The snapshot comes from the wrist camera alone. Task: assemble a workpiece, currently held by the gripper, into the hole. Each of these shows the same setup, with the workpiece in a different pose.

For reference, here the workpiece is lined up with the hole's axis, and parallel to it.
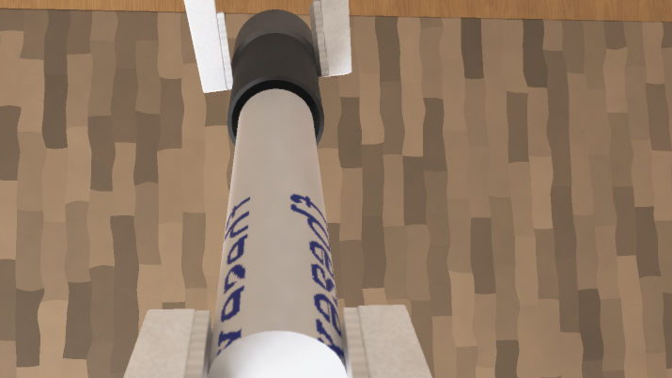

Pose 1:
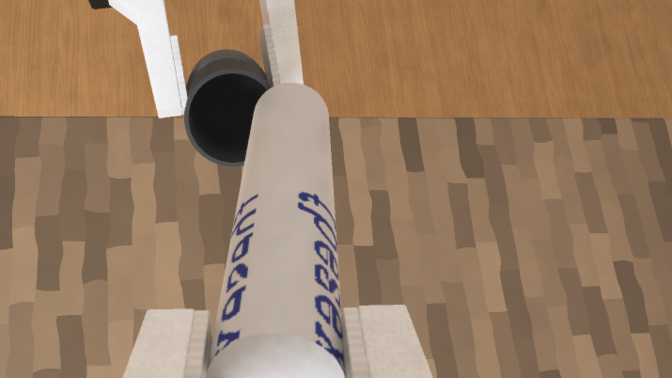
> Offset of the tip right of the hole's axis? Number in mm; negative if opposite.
16
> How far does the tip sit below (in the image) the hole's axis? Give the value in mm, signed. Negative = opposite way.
0
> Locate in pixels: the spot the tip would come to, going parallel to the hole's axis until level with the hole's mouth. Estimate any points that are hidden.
(289, 117)
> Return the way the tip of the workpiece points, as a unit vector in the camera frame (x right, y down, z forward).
[0.04, -0.53, 0.85]
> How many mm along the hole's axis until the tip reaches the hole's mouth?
Hard to tell when looking along the axis: about 0 to 11 mm. A side view would help.

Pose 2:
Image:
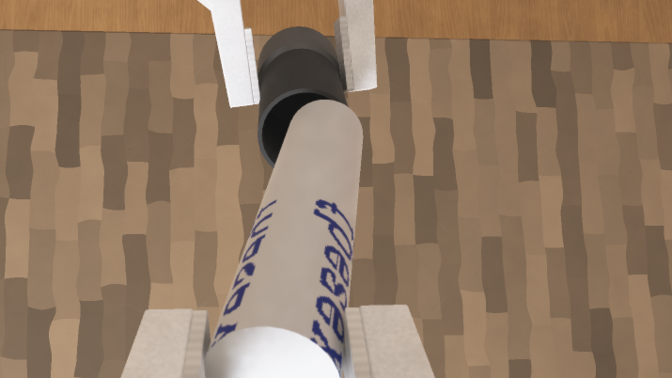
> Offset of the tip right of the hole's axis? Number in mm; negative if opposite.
6
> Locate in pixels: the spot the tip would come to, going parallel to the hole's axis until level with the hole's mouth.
(324, 132)
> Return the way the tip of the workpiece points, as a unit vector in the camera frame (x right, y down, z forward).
[0.14, -0.48, 0.86]
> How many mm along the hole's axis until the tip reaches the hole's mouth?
3 mm

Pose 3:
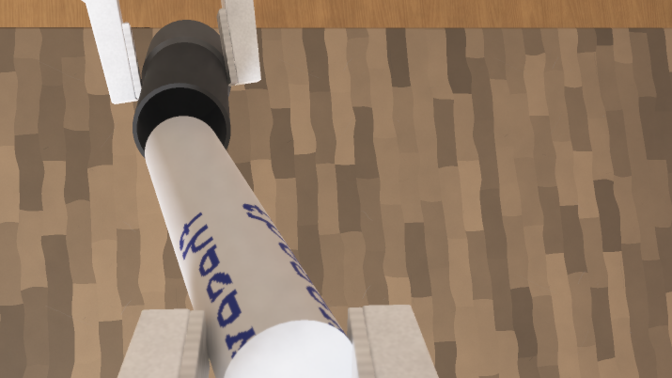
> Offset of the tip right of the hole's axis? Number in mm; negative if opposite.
1
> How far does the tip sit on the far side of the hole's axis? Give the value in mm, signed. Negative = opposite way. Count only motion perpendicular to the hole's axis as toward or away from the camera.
5
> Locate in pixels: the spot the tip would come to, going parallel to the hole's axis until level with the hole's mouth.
(183, 147)
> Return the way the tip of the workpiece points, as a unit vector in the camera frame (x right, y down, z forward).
[-0.28, -0.43, 0.86]
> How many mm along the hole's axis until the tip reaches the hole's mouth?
4 mm

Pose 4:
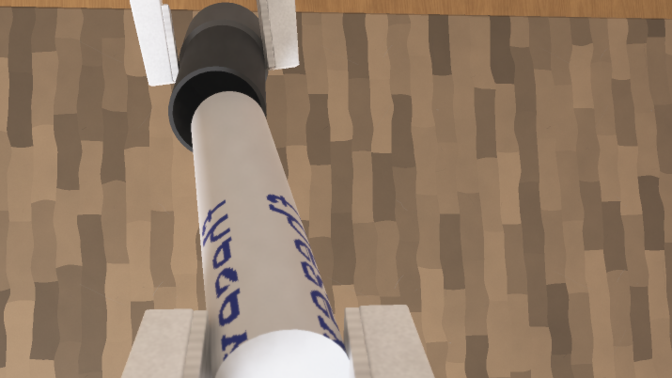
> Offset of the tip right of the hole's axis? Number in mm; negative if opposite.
4
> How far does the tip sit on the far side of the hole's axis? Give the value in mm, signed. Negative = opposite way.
3
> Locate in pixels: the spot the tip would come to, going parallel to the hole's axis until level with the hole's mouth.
(229, 124)
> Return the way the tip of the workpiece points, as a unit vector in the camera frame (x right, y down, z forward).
[-0.14, -0.51, 0.85]
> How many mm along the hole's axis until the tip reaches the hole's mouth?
2 mm

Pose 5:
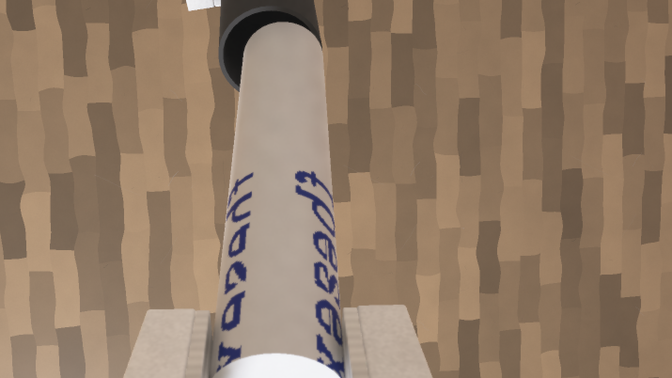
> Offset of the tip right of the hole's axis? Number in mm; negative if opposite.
3
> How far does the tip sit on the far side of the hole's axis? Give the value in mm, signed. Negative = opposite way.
1
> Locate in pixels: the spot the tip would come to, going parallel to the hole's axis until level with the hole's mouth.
(283, 58)
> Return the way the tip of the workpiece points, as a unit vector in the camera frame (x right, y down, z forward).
[0.01, -0.68, 0.73]
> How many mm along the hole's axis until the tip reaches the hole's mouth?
1 mm

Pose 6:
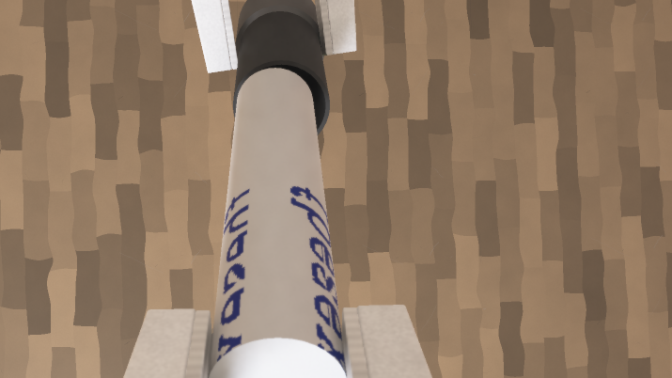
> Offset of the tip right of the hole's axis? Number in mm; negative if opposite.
-2
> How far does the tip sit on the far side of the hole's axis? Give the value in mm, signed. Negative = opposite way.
-3
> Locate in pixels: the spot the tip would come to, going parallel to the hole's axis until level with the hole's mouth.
(274, 98)
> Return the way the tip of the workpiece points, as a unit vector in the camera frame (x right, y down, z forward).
[-0.01, -0.57, 0.82]
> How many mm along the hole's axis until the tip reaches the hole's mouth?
5 mm
